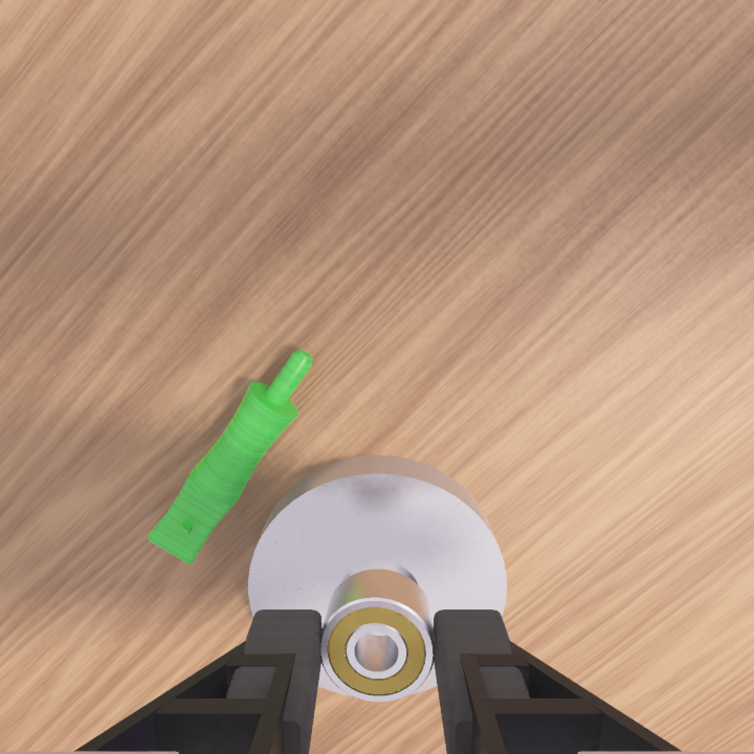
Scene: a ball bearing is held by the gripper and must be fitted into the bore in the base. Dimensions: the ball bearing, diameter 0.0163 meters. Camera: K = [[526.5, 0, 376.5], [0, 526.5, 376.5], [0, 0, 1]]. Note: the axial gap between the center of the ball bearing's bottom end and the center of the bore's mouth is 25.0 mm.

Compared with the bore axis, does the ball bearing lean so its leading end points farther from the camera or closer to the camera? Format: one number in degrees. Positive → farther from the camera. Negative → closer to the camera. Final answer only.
5

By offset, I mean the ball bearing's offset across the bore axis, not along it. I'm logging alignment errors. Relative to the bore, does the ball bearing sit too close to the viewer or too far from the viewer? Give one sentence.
It sits too close to the viewer.

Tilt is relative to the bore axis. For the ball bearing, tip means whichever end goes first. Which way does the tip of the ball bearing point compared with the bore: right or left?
Right

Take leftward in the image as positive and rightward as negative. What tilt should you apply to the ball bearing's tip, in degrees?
4°
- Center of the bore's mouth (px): (379, 596)
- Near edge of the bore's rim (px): (379, 560)
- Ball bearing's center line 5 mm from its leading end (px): (377, 639)
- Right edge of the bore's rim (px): (420, 596)
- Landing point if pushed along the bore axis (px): (379, 531)
